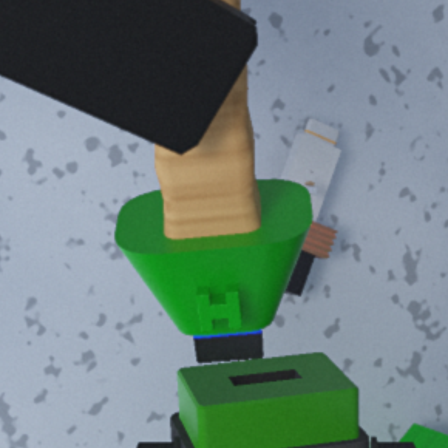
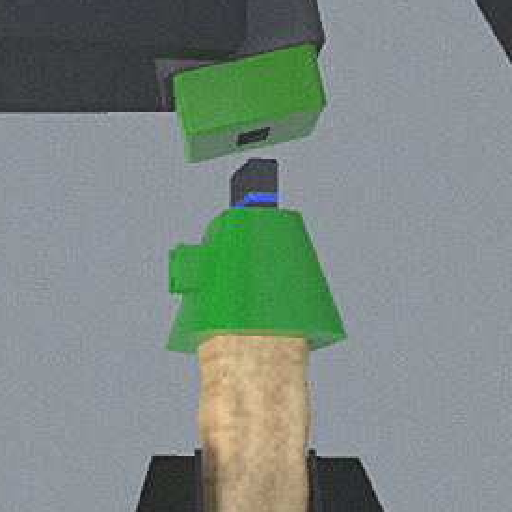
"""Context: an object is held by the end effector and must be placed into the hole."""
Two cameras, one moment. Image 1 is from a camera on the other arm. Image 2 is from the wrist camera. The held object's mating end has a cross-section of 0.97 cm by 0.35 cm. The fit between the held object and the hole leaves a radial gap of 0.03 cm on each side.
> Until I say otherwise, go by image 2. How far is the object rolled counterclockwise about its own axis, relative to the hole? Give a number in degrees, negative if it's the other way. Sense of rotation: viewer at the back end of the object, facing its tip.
-14
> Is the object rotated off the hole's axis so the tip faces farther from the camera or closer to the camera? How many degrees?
8° farther
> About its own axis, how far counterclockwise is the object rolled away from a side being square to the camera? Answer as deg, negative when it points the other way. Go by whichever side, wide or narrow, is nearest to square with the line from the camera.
-16
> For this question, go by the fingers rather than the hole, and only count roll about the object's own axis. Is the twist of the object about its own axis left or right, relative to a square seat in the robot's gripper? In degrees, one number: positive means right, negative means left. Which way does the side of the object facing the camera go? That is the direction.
+13
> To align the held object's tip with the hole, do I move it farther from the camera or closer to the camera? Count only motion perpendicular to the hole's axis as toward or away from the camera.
farther
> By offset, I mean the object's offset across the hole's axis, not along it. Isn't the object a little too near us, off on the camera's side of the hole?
Yes
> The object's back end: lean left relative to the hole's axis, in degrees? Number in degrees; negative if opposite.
+12
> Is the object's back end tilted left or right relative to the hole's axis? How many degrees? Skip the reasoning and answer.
12° left
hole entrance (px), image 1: (264, 377)
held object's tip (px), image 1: (230, 354)
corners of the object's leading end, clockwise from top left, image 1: (199, 350), (262, 345), (262, 358), (198, 363)
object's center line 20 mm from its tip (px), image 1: (215, 230)
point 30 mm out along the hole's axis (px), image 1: (258, 174)
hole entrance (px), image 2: (253, 136)
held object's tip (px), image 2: (253, 167)
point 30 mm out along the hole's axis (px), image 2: (303, 361)
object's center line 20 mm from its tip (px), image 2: (253, 324)
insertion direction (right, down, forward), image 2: [-0.22, -0.98, -0.03]
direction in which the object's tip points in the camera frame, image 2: [0.01, -1.00, 0.08]
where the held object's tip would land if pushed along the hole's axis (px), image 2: (245, 132)
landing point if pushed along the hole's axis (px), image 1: (231, 384)
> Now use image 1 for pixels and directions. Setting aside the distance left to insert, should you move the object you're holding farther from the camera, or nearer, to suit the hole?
Farther
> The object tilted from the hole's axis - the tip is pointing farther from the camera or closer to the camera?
farther
